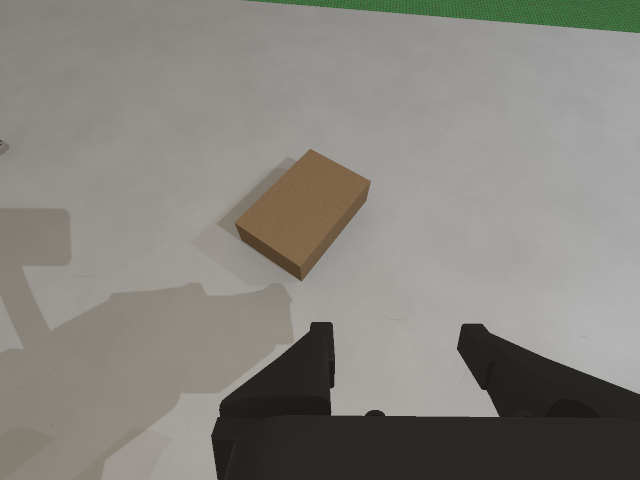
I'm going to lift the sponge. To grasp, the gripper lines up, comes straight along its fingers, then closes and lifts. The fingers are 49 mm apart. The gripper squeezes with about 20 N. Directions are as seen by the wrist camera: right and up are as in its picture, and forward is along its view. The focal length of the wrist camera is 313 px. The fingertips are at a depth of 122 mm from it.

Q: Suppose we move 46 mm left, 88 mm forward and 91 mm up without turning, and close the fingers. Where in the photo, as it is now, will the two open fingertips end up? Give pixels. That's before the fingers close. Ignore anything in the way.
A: (258, 159) and (331, 160)

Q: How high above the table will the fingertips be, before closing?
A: 68 mm

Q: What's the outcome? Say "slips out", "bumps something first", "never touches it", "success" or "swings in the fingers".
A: never touches it

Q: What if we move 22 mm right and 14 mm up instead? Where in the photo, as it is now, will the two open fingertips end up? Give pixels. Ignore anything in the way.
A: (389, 298) and (515, 299)

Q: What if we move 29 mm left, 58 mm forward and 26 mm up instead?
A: (277, 258) and (363, 259)

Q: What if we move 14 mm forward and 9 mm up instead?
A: (331, 304) and (444, 305)

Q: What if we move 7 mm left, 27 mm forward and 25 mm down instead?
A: (315, 370) and (419, 371)

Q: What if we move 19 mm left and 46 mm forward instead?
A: (294, 309) and (385, 310)

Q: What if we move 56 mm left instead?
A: (188, 335) and (315, 336)
